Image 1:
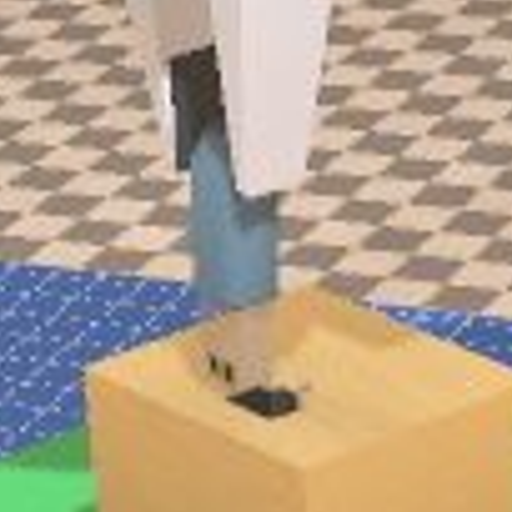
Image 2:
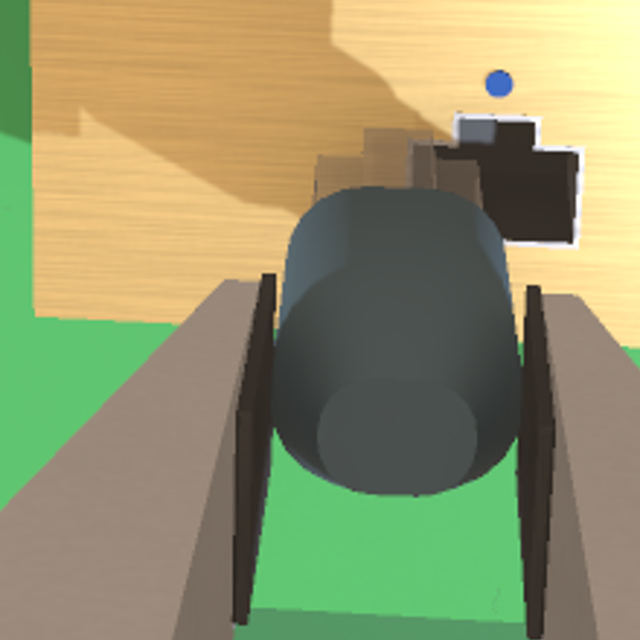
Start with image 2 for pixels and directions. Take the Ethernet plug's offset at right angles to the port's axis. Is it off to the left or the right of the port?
left
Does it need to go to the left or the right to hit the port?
right
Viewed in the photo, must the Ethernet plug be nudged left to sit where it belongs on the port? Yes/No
No
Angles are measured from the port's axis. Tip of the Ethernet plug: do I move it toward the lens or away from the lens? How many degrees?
Toward the lens, 3°
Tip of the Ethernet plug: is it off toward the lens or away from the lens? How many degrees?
Away from the lens, 3°
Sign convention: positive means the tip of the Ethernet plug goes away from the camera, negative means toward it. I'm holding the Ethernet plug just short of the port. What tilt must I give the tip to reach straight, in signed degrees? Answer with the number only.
-3
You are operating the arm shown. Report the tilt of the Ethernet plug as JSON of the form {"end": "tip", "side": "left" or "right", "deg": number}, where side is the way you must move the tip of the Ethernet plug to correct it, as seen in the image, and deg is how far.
{"end": "tip", "side": "right", "deg": 2}
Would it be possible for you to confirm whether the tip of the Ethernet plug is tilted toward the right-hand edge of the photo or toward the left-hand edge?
It is tilted toward the left-hand edge.
